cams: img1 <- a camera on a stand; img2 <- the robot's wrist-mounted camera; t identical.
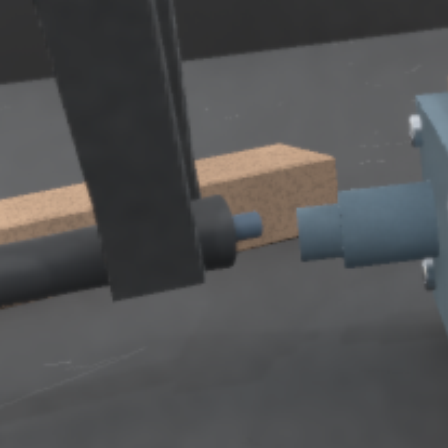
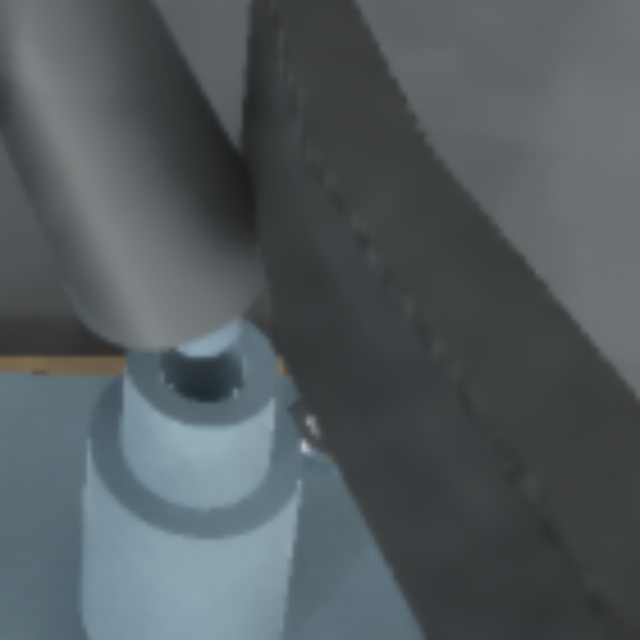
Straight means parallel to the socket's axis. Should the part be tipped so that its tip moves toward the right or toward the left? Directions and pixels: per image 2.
Its tip should move toward the left.

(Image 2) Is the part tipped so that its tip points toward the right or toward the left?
Its tip points toward the right.

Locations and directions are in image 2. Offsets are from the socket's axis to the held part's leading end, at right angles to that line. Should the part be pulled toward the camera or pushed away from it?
pushed
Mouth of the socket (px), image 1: (298, 235)
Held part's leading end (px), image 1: (257, 224)
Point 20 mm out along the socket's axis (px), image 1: (177, 249)
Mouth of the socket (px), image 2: (202, 363)
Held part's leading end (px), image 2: (205, 325)
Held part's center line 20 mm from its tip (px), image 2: (84, 81)
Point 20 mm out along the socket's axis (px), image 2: (224, 113)
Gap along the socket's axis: 0.0065 m
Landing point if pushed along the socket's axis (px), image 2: (199, 403)
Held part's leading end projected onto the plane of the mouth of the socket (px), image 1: (297, 219)

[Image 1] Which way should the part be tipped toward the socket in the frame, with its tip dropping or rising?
dropping

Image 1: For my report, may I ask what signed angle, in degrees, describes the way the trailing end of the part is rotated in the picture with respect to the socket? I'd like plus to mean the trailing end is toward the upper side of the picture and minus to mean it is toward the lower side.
-5°
